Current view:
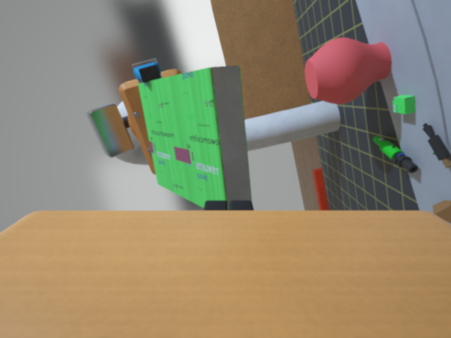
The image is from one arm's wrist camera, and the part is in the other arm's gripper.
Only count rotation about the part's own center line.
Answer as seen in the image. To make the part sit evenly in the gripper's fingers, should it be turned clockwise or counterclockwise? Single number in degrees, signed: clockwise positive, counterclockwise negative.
-11

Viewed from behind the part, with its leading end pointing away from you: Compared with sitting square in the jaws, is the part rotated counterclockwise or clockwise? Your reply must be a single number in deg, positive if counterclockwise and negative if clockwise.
11
